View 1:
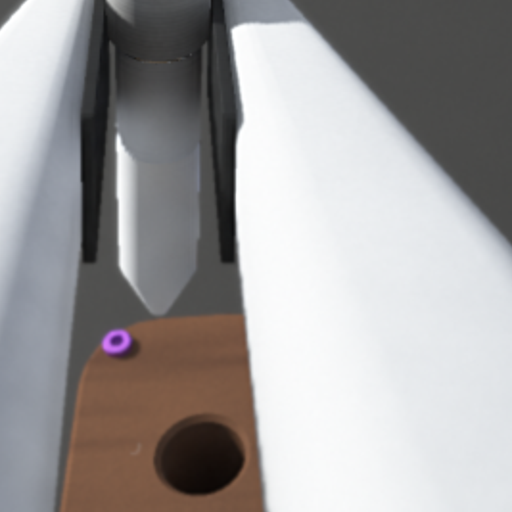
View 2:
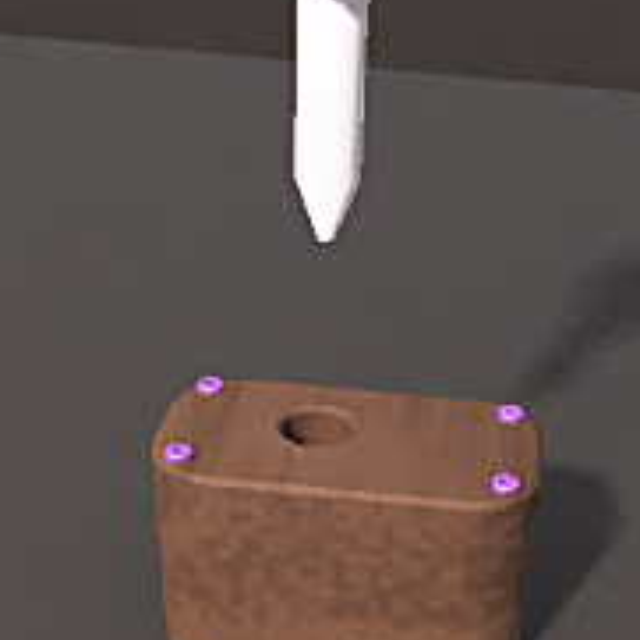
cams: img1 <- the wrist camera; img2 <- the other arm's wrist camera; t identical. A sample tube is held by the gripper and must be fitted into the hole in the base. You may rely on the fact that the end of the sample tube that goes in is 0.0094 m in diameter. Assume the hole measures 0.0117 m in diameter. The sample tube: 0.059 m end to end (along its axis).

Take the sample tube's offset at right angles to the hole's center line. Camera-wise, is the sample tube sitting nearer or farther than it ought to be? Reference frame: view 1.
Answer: nearer
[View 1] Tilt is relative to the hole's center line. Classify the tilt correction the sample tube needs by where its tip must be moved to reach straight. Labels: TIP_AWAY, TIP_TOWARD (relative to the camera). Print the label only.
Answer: TIP_TOWARD
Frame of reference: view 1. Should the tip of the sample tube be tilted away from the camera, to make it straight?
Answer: No
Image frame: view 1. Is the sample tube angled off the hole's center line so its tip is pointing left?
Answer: yes
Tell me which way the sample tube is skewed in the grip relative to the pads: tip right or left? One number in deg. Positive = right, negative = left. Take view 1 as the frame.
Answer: 0.0
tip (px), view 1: (158, 308)
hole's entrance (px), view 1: (201, 454)
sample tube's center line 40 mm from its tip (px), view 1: (158, 60)
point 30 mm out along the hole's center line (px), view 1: (160, 305)
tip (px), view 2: (326, 238)
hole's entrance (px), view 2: (317, 425)
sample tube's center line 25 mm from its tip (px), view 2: (331, 50)
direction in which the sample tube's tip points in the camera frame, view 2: [-0.05, 0.88, 0.47]
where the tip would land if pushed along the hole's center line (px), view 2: (324, 425)
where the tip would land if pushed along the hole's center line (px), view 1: (201, 461)
